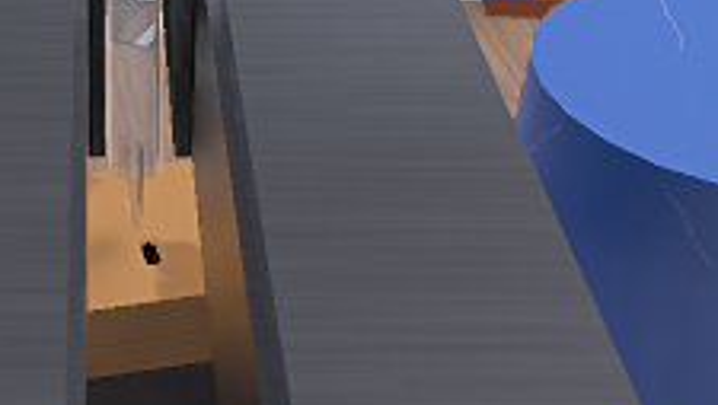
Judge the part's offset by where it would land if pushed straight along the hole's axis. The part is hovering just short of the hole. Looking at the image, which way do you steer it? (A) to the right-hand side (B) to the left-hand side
A
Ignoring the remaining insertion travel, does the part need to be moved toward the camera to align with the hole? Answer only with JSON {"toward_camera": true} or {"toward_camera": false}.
{"toward_camera": true}
